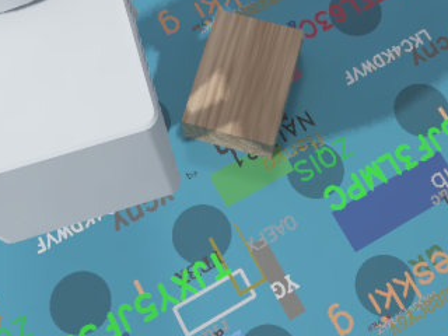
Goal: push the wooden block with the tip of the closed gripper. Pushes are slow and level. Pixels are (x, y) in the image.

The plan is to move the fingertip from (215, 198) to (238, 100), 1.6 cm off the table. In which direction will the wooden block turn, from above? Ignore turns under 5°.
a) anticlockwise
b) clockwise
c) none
c
